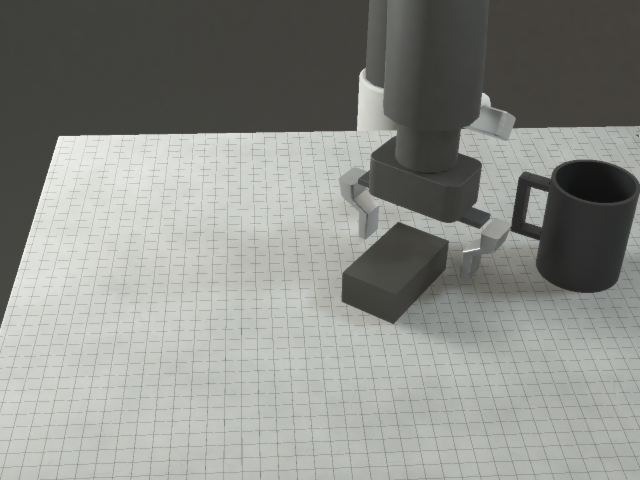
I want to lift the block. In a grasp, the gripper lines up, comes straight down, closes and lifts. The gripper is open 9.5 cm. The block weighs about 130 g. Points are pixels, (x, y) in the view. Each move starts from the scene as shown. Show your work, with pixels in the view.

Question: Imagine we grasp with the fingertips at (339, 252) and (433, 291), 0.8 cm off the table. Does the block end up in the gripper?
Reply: Way in: clear.
The fingers overlap it by 2.3 cm from their tips.
Width at the pads: 5.0 cm
Once gripped, the pads press on it head-on.
Weight: about 130 g
Center of mass: (395, 270), 0.2 cm horizontally from the middle of where it's gripped
The pads can hold that.
Answer: Yes

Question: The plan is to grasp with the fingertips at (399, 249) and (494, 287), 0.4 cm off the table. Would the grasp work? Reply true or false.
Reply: Way in: a finger hits the block at (398, 222).
Answer: false

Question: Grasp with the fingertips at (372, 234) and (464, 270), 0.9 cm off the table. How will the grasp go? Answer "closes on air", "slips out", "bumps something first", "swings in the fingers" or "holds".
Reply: Way in: clear.
The fingers overlap it by 2.2 cm from their tips.
Width at the pads: 5.1 cm
Once gripped, the pads press on it head-on.
Weight: about 130 g
Center of mass: (395, 270), 4.2 cm horizontally from the middle of where it's gripped
The pads can hold that.
Answer: holds

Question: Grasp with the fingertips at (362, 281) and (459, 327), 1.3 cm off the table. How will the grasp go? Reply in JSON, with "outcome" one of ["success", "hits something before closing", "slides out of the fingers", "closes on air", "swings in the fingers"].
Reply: Way in: a finger hits the block at (369, 259).
Answer: {"outcome": "hits something before closing"}

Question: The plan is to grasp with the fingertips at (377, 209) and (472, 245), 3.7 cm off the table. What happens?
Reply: Way in: clear.
Between the pads: nothing. They close 0.5 cm short of it.
Answer: The fingers miss it, and close on air.
